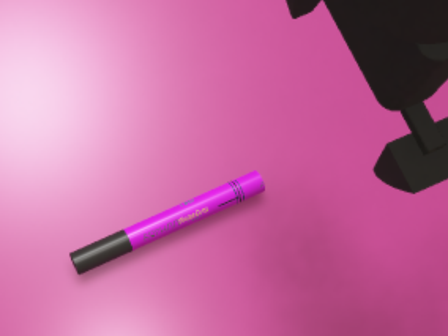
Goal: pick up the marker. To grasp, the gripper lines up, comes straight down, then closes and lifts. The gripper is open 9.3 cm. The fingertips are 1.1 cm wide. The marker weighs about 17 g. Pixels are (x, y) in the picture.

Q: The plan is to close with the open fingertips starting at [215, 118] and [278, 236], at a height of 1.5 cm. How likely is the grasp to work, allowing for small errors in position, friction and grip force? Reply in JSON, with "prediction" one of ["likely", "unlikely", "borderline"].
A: {"prediction": "unlikely"}
